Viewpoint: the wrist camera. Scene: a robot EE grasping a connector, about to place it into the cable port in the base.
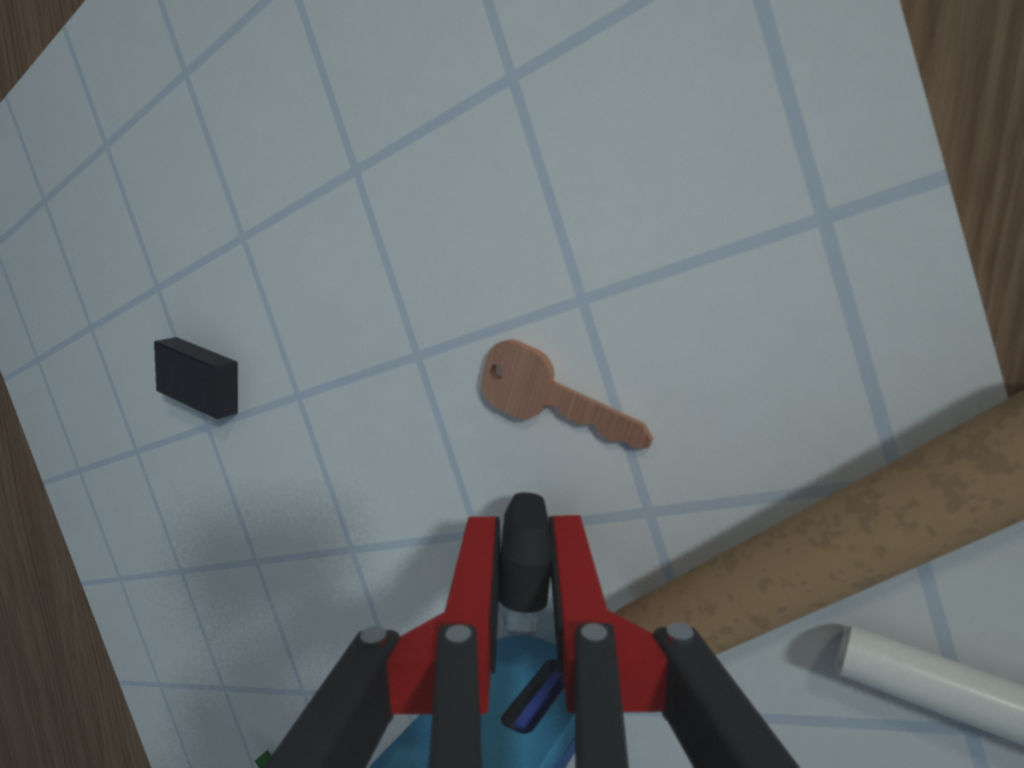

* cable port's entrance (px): (539, 693)
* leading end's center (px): (520, 602)
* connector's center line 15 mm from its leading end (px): (525, 544)
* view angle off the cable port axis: 49°
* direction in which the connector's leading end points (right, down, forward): [-0.09, 0.97, 0.21]
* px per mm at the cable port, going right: 4.1
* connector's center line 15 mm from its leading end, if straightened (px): (521, 546)
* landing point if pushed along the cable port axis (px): (518, 683)

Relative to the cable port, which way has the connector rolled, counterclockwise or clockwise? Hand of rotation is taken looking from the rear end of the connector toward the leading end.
counterclockwise

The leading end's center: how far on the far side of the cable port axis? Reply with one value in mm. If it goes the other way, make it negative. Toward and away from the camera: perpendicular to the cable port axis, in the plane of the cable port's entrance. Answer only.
3.3

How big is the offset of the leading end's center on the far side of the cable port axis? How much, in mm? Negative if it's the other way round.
3.3

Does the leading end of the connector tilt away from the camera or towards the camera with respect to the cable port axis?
towards

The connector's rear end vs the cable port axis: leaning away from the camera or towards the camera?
away

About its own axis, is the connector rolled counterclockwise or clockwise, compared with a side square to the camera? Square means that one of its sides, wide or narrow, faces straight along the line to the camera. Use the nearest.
counterclockwise

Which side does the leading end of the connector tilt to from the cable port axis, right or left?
left

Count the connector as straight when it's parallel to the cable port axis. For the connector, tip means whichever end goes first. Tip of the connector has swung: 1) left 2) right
1

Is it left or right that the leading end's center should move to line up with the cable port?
right

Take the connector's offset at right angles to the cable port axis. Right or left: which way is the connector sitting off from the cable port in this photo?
left
